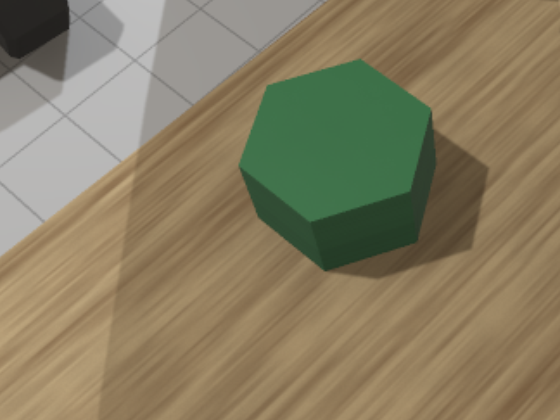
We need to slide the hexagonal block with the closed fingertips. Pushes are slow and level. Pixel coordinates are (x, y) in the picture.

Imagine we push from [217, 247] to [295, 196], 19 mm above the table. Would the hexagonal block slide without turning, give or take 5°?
Yes

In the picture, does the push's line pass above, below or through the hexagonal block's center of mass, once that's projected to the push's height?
Through it

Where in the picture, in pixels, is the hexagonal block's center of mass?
[342, 164]

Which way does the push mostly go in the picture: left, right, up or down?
right
